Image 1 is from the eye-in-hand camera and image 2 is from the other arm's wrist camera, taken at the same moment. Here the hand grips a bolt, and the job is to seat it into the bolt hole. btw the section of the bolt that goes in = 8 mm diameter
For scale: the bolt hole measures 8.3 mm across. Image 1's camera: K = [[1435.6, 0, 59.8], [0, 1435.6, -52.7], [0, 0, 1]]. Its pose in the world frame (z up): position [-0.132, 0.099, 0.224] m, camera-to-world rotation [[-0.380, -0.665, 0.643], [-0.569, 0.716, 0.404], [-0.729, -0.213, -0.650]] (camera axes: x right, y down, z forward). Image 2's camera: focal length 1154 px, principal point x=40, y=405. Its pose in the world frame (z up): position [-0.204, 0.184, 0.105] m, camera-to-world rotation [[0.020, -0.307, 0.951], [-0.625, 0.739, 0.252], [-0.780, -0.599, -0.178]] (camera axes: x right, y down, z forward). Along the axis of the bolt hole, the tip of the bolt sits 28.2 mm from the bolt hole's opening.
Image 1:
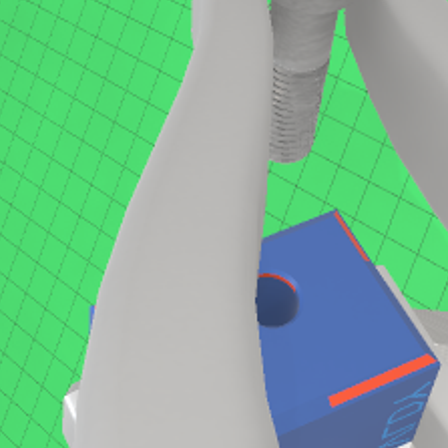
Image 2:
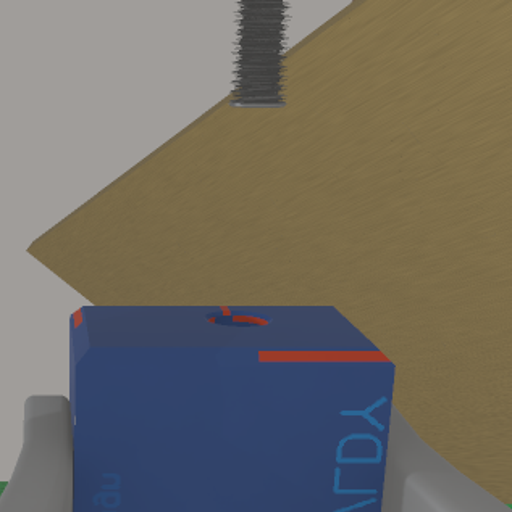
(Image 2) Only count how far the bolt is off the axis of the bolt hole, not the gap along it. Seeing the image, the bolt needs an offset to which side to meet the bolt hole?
The left

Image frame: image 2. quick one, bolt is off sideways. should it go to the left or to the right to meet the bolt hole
to the left

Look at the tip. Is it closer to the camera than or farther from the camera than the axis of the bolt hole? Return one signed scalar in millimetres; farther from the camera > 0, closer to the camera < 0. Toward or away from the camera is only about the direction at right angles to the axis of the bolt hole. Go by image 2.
6.3
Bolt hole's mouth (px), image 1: x=269, y=297
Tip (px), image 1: x=282, y=139
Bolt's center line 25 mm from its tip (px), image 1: x=303, y=10
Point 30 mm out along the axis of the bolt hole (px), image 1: x=292, y=172
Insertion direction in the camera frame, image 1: [0.01, 0.69, 0.72]
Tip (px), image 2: x=257, y=106
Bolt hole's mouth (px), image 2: x=238, y=318
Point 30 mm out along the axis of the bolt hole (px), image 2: x=250, y=95
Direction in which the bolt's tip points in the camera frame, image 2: [0.00, 0.95, 0.31]
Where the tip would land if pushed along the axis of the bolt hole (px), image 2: x=245, y=308
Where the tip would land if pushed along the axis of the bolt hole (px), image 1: x=262, y=258
